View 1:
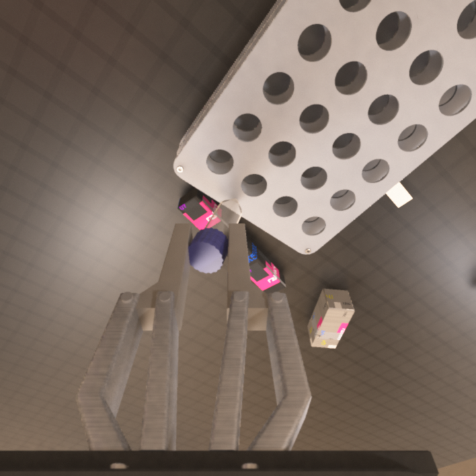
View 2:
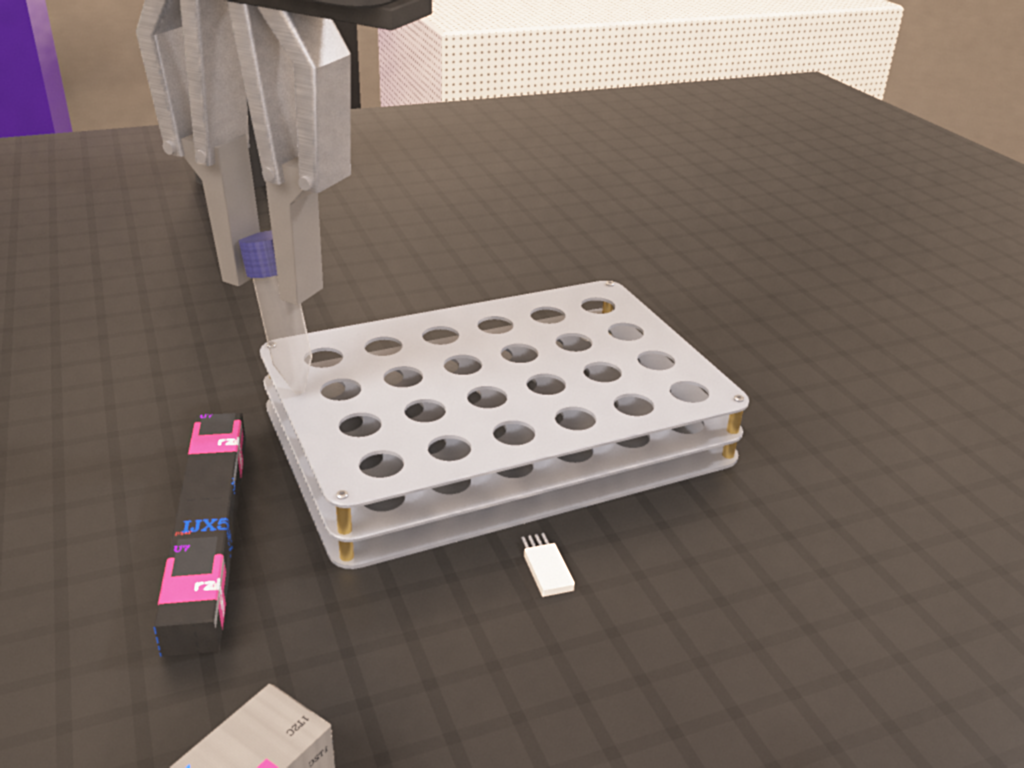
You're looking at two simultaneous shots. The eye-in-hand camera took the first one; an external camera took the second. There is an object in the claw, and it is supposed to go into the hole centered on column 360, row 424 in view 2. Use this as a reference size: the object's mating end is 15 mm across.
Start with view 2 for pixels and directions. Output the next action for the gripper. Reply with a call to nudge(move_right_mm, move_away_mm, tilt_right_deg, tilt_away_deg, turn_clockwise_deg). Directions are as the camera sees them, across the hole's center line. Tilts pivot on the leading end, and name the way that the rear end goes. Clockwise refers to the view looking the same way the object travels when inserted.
nudge(21.5, -24.0, 7, -13, 0)
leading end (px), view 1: (235, 201)
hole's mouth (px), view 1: (285, 206)
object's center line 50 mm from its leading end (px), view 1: (211, 244)
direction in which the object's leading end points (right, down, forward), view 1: [0.24, -0.53, 0.81]
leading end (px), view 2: (299, 392)
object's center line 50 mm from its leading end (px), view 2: (271, 267)
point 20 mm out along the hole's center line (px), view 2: (357, 379)
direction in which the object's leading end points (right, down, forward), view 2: [0.13, 0.92, 0.36]
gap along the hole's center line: 0.6 mm
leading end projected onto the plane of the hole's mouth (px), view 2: (299, 393)
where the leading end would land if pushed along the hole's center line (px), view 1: (235, 200)
